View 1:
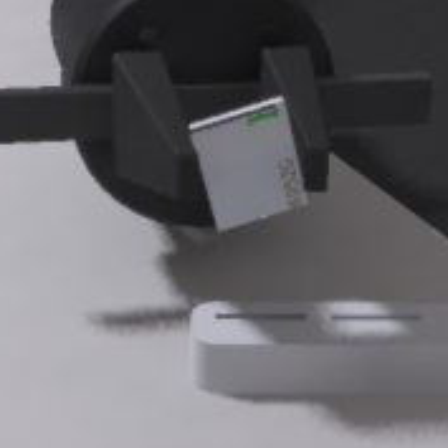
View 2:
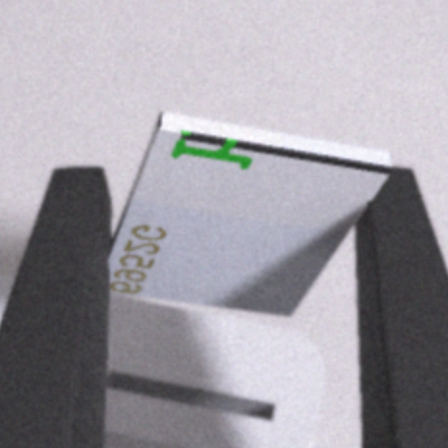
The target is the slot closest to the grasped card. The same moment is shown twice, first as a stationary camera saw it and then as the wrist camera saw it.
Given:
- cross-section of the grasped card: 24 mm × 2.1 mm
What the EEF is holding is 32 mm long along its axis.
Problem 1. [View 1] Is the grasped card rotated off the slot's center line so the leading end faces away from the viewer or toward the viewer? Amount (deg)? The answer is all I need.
8° away

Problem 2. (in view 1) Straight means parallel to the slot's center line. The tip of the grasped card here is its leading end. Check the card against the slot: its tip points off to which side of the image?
Right

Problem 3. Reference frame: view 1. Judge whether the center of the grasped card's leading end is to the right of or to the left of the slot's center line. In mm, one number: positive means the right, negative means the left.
-0.8

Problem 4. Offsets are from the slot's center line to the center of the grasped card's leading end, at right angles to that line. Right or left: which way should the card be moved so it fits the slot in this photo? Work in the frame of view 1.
right

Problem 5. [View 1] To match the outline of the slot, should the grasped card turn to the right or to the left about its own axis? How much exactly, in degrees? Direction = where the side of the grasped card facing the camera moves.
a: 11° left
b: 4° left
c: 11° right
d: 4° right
a

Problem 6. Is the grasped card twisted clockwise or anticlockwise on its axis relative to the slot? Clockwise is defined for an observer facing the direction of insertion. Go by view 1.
Anticlockwise

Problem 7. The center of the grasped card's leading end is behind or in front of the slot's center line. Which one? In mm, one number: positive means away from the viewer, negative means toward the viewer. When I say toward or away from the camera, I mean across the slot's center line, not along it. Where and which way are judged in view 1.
-0.5
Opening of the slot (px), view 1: (260, 316)
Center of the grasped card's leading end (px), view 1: (262, 215)
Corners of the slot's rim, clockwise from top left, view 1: (215, 313), (306, 314), (306, 319), (215, 319)
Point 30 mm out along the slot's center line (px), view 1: (265, 220)
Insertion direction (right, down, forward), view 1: [-0.05, 0.85, 0.52]
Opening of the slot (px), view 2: (190, 395)
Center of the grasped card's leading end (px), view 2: (195, 297)
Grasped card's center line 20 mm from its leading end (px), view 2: (243, 206)
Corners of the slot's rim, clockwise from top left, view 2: (110, 370), (276, 403), (272, 421), (105, 387)
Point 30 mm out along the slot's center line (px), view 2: (188, 304)
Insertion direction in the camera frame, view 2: [-0.02, 0.59, 0.80]
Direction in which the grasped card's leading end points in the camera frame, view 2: [-0.28, 0.62, 0.73]
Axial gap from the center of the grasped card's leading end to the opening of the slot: 31.5 mm
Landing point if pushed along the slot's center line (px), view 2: (196, 394)
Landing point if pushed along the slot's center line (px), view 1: (258, 317)
